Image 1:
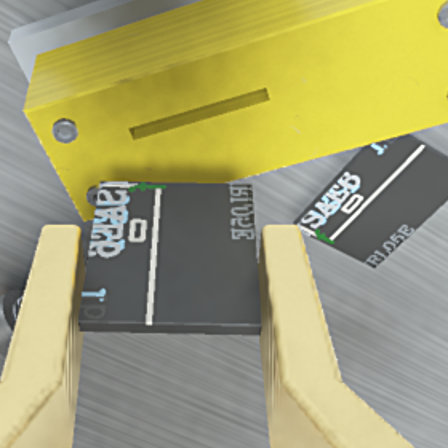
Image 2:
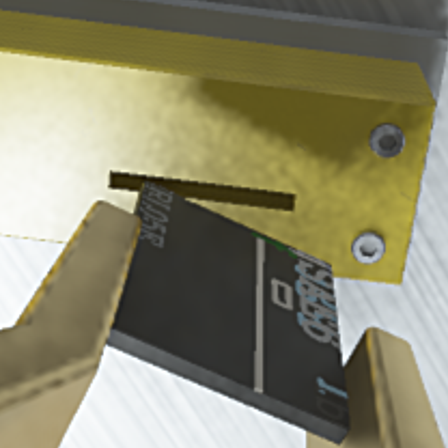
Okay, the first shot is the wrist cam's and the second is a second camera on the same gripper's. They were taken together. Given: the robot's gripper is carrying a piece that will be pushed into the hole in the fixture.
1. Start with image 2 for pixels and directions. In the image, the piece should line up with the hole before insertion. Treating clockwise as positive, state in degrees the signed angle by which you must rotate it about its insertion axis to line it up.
-19.2°
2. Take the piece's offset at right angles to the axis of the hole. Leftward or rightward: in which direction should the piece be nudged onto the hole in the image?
Leftward
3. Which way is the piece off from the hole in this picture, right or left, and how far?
Right, 4.7 mm
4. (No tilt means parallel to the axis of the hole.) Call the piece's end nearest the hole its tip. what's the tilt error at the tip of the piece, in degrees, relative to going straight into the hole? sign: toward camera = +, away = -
+2.2°
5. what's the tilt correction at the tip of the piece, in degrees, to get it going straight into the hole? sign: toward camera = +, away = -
-2.2°
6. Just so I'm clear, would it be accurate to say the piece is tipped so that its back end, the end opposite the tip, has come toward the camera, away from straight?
No
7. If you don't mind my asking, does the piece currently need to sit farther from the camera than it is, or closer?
farther
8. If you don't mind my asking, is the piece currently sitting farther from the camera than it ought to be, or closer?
closer
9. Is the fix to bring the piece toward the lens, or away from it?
Away from the lens, 2.1 mm.
